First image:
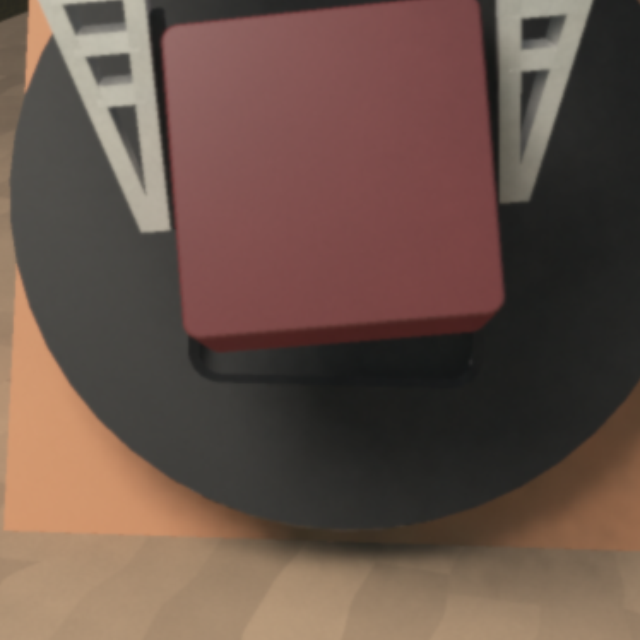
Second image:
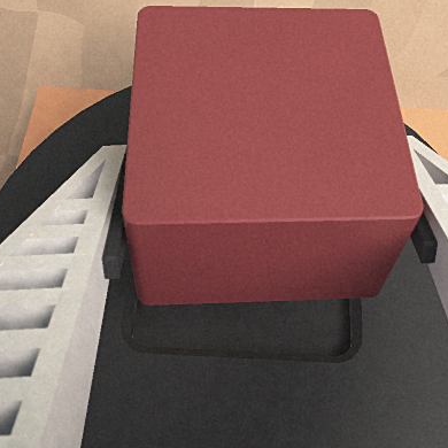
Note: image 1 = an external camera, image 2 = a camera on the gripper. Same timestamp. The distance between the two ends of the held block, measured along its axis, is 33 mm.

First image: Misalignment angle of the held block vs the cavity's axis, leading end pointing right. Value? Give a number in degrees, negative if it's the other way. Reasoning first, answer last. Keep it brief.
Leading end at (334, 203)
30 mm back along its center line: (331, 170)
If it were straight, that would be at (339, 155)
The difference has a component of 8.1 px left
At about 6.54 px/mm, that's 8.1 / 6.54 = 1.2 mm
Its rear end leans asin(1.2 / 30) = 2° that way, so its leading end points right
=> 2

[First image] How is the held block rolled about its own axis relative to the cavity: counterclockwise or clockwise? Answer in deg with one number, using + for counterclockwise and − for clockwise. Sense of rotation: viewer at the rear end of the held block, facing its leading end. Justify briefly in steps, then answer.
Across its leading end, its midline runs from (196, 216) to (475, 190)
Matched to the cavity, that would run from (196, 202) to (476, 204)
So it's rolled about 6° counterclockwise
=> 6

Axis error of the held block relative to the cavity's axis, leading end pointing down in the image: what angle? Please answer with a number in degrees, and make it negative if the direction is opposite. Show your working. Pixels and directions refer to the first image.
Leading end at (334, 203)
30 mm back along its center line: (331, 170)
If it were straight, that would be at (339, 155)
The difference has a component of 14.8 px down in the image
At about 6.36 px/mm, that's 14.8 / 6.36 = 2.3 mm
Its rear end leans asin(2.3 / 30) = 4° that way, so its leading end points up in the image
=> -4

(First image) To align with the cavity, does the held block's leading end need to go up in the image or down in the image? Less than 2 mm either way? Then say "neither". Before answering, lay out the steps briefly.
Leading end at (334, 203), cavity at (337, 239)
Gap along the axis ≈ 27.4 mm
Pushed straight in, it lands at (331, 238)
Its miss has a component of 1.8 px up in the image
Scale that way ≈ 5.1 px/mm
Offset = 1.8 / 5.1 = 0.4 mm
=> neither
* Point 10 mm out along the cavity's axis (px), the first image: (339, 228)
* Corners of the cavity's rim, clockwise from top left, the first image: (206, 105), (477, 109), (473, 378), (197, 371)
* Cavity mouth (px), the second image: (248, 241)
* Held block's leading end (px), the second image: (255, 194)
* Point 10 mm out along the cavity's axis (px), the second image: (248, 225)
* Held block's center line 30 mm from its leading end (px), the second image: (266, 110)
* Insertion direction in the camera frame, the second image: [-0.05, 0.56, 0.83]
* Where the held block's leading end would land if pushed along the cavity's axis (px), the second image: (252, 243)

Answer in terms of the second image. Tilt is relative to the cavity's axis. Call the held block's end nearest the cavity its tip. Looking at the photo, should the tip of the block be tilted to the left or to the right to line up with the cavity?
To the right.

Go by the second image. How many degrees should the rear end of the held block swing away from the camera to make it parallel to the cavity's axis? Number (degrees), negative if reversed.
-4

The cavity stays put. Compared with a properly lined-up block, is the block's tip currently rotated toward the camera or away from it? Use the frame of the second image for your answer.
The tip is rotated 4° toward the camera.
